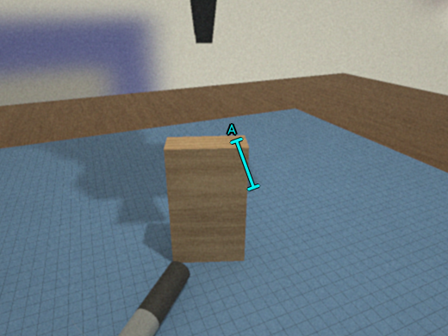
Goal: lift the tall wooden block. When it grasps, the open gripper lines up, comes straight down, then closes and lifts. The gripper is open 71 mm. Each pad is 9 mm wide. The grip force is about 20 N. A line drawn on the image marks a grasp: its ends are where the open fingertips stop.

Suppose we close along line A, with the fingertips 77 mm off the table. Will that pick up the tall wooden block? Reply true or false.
true
